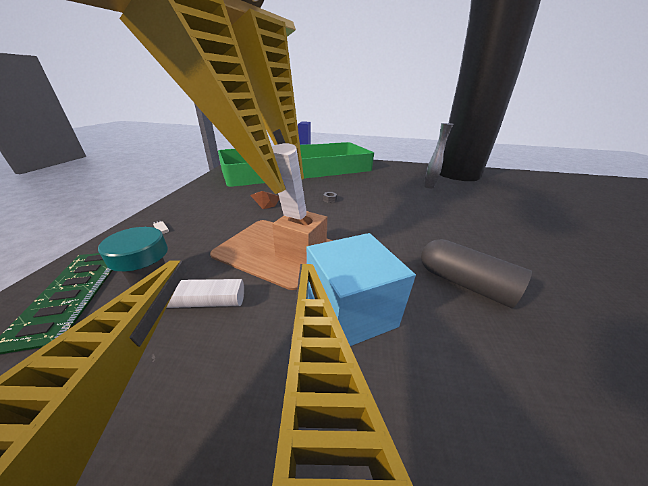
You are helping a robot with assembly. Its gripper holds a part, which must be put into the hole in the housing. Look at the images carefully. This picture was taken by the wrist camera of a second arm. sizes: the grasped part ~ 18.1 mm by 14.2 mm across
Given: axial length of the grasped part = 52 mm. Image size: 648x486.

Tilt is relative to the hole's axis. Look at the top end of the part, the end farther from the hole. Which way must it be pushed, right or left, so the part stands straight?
Right

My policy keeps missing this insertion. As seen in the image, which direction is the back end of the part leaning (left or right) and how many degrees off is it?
Left, 7 degrees

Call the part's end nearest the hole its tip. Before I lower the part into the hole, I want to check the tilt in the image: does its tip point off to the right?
Yes

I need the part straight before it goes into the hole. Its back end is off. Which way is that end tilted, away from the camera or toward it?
Toward the camera.

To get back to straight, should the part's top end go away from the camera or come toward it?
Away

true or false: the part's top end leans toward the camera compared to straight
true

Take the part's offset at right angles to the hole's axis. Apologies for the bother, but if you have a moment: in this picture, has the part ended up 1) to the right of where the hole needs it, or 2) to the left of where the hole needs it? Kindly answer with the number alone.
2

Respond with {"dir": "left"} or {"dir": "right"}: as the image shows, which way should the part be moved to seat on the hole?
{"dir": "right"}
